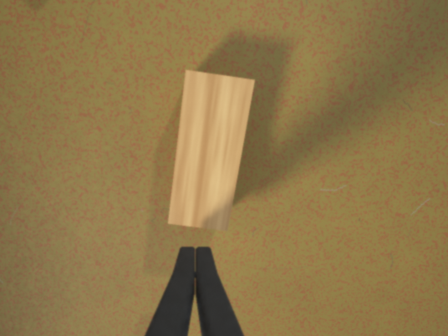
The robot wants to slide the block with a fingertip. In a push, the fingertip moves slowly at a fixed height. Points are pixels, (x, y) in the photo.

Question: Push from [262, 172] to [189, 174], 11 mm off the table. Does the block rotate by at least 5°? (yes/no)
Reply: yes
